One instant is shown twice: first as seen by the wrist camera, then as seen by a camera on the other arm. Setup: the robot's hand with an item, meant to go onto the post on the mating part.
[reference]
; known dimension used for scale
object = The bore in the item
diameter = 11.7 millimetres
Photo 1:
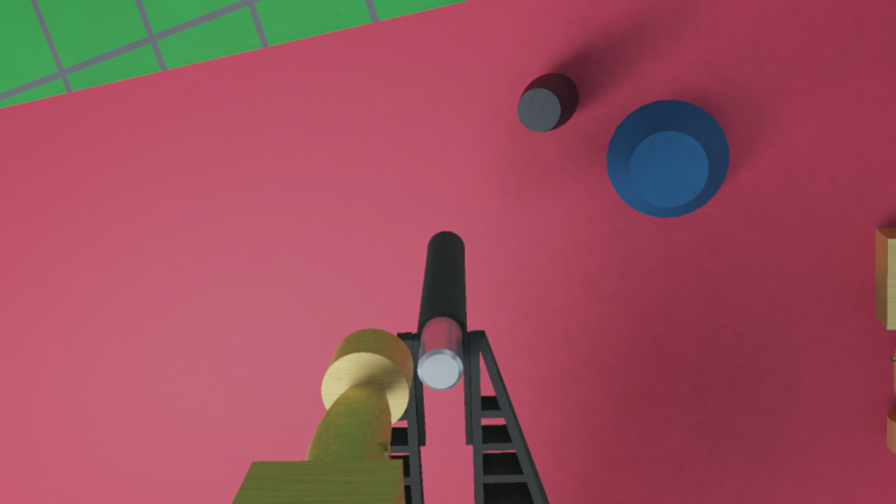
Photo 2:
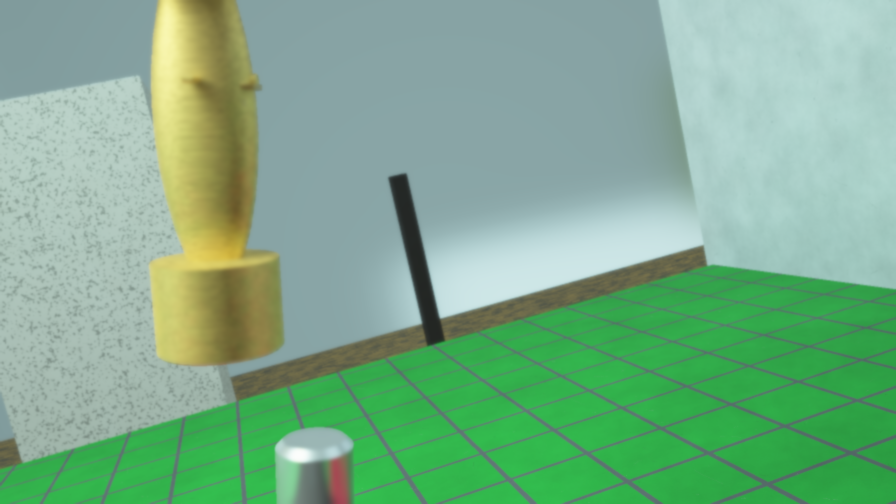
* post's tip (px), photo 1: (440,371)
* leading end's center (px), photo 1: (373,365)
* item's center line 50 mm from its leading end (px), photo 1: (337,487)
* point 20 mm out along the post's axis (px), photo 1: (438,408)
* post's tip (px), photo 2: (314,438)
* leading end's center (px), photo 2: (222,348)
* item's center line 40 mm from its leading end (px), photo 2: (202,82)
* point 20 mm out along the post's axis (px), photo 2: (311,304)
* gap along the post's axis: 11.6 mm
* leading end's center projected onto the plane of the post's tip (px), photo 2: (225,421)
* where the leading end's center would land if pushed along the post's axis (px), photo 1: (377,346)

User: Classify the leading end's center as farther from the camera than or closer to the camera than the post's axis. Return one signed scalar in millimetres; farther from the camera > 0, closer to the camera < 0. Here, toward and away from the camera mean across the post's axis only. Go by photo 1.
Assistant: -4.5

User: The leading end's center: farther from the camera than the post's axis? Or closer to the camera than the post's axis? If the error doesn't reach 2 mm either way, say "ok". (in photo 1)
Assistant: closer

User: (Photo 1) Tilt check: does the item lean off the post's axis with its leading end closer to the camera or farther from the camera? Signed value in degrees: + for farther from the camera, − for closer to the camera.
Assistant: -1

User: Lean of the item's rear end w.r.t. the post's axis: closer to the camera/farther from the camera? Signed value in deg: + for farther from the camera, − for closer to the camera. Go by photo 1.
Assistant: 1

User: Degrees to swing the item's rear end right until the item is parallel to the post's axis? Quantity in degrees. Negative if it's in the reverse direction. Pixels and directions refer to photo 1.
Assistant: 1
